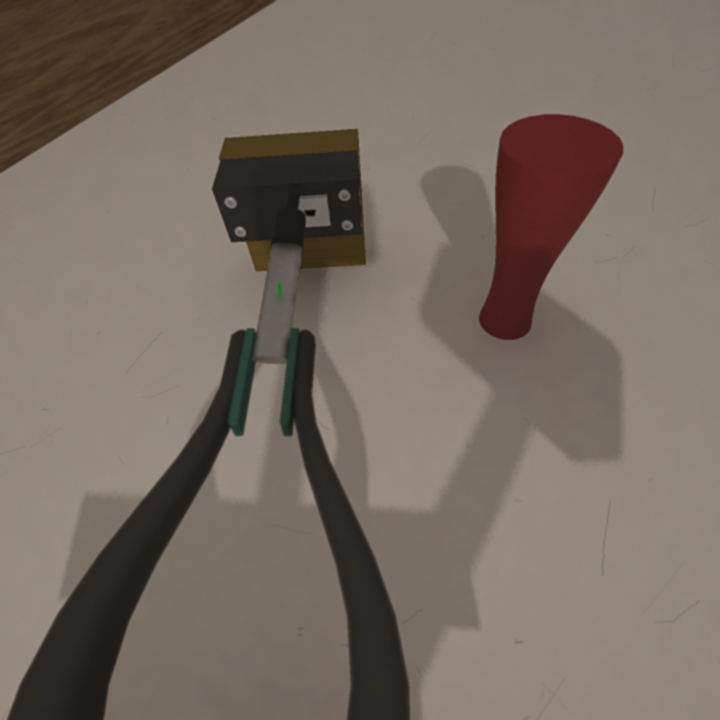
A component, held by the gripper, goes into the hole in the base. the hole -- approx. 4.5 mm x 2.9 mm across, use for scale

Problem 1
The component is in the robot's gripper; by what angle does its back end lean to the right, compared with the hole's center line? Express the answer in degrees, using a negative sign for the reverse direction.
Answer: -1.3
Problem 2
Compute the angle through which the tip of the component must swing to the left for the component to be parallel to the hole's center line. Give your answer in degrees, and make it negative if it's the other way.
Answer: 1.3
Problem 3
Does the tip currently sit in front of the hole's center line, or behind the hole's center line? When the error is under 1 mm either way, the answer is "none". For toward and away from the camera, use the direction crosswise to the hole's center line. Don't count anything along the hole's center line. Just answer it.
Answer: In front
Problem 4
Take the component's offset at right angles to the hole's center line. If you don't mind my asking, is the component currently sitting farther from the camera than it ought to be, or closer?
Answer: closer
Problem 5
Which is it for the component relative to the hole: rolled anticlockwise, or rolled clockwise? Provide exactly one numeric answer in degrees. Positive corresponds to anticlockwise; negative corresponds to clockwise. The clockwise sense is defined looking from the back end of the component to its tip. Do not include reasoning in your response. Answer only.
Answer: -10.1
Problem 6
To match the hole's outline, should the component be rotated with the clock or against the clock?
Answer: against
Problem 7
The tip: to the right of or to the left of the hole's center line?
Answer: Left
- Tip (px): [294, 195]
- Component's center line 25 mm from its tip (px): [288, 240]
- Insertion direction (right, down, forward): [-0.02, -0.80, 0.59]
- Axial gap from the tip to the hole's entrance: 1.5 mm
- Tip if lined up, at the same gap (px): [310, 215]
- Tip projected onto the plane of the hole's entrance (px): [295, 192]
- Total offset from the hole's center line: 9.8 mm
